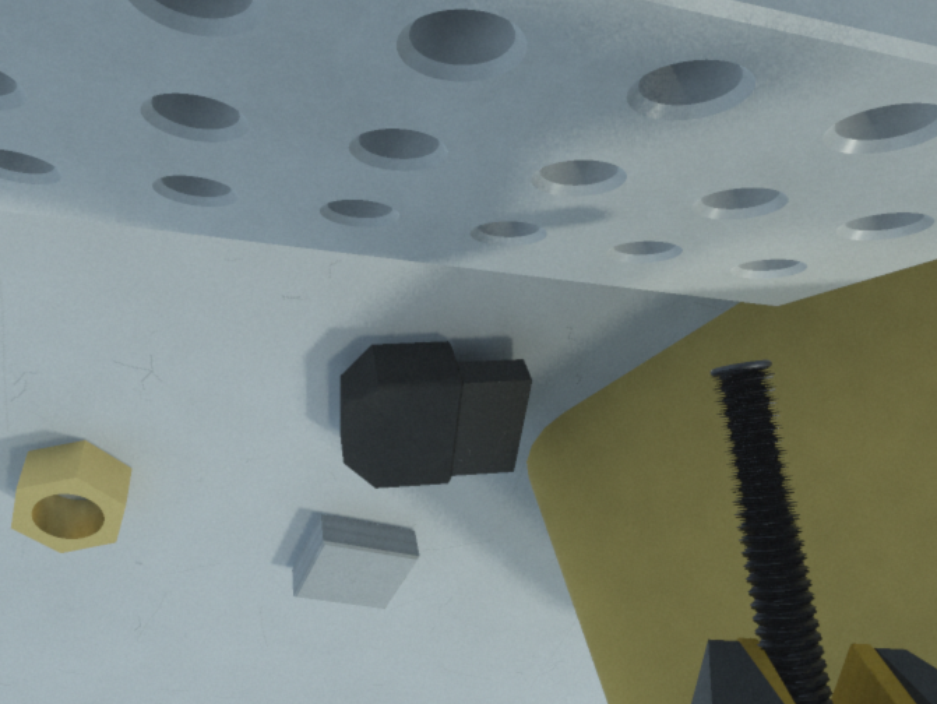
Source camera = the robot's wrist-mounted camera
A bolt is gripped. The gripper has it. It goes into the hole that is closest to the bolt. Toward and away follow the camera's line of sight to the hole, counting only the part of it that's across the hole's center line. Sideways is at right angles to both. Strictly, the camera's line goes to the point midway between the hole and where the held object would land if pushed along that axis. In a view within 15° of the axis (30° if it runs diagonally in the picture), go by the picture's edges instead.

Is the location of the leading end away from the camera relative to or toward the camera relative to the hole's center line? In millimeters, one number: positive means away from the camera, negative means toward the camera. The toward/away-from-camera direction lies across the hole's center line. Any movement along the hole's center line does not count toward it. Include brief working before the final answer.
Leading end at x=740, y=365, hole at x=739, y=204
Gap along the axis ≈ 17.1 mm
Pushed straight in, it lands at x=741, y=199
Its miss has a component of 4.5 px toward the camera
Scale that way ≈ 3.39 px/mm
Offset = 4.5 / 3.39 = 1.3 mm
Final answer: -1.3

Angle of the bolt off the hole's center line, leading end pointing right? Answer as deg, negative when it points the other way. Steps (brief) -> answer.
Leading end at x=740, y=365
30 mm back along its center line: x=794, y=672
If it were straight, that would be at x=738, y=674
The difference has a component of 57.3 px right
At about 11.56 px/mm, that's 57.3 / 11.56 = 5.0 mm
Its tail end leans asin(5.0 / 30) = 10° that way, so its leading end points left
Final answer: -10

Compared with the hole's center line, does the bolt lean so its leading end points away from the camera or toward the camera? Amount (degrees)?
toward, 4 degrees
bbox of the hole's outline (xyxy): [700, 190, 779, 216]
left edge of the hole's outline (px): x=700, y=207
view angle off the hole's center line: 70 degrees
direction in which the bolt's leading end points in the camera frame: [-0.13, -0.99, 0.10]
